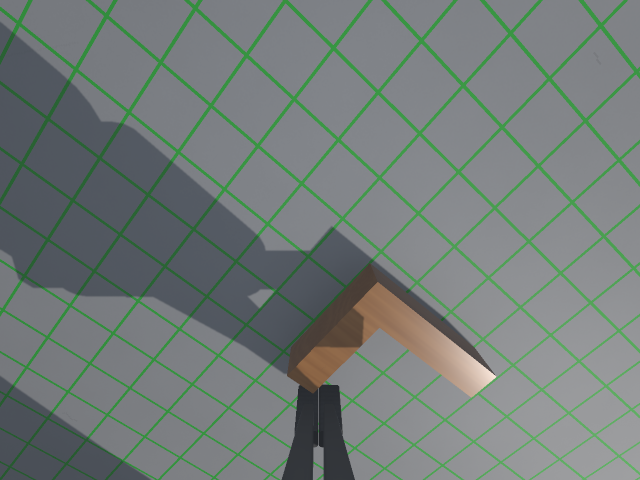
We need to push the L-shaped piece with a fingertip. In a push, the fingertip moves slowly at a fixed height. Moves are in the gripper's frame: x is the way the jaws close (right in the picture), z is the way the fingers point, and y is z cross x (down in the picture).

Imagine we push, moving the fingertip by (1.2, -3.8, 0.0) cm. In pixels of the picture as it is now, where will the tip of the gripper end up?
(347, 322)

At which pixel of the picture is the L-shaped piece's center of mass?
(386, 332)

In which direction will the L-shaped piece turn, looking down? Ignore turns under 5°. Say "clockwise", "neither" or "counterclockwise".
clockwise
